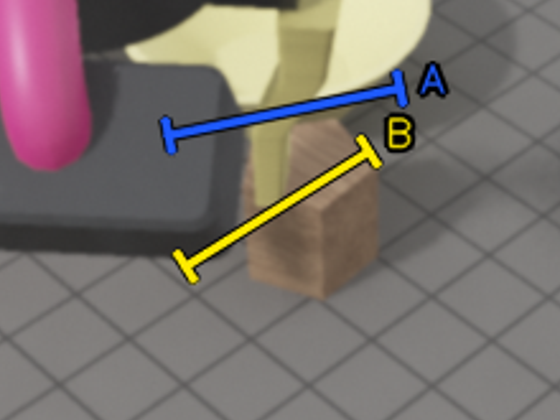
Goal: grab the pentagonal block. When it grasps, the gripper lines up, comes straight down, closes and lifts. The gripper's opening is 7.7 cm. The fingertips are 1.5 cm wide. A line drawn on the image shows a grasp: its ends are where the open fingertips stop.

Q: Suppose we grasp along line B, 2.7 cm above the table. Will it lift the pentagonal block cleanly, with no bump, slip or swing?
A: Yes
